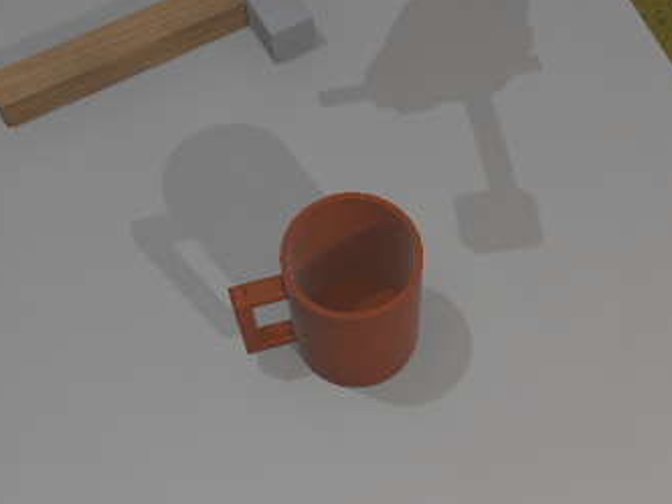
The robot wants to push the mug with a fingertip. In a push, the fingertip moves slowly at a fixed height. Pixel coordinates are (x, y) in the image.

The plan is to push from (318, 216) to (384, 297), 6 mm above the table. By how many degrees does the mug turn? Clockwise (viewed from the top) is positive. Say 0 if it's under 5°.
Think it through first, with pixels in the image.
In the image, it goes mostly down.
The center of mass is at (343, 302). Projected to the push's height, it's at (345, 329).
The push's line passes right of the center of mass.
Pushing down, right of the center of mass, turns it clockwise.
Answer: 25
